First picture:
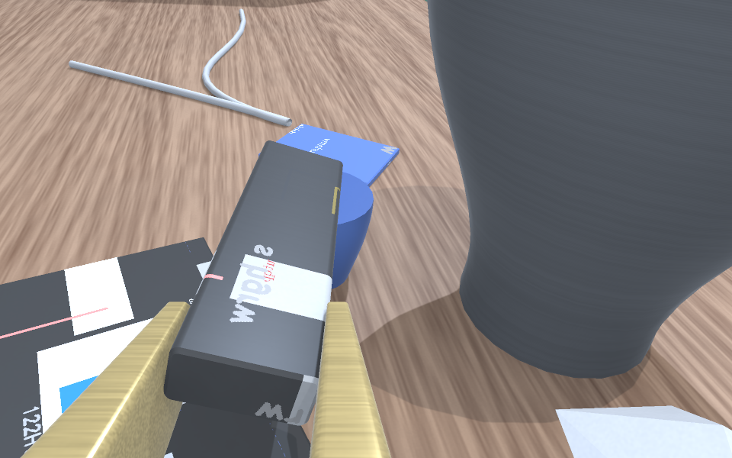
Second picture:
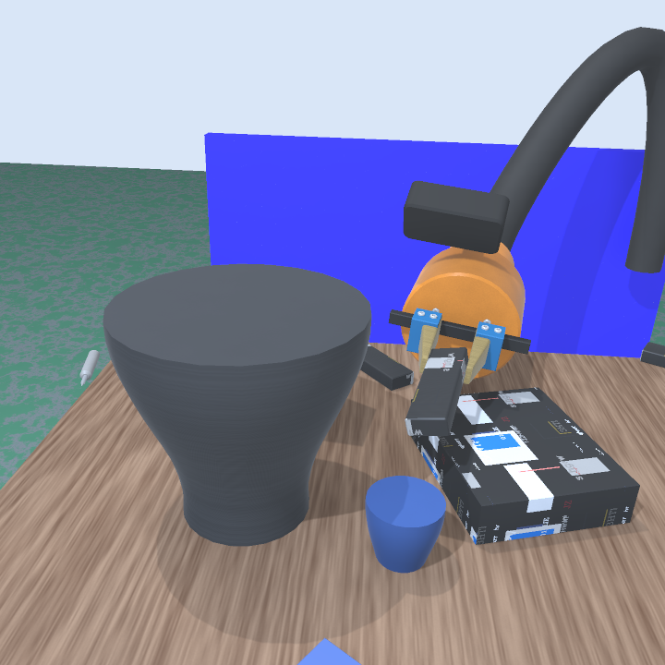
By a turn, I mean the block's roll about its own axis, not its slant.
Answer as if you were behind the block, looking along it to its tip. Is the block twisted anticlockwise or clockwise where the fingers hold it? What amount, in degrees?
18° clockwise
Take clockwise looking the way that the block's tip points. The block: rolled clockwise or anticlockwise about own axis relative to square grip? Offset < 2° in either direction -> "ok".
clockwise
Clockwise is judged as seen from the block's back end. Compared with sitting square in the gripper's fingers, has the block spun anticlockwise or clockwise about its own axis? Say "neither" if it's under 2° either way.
clockwise
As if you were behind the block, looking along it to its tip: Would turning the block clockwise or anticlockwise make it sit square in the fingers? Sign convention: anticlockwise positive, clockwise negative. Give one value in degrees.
+18
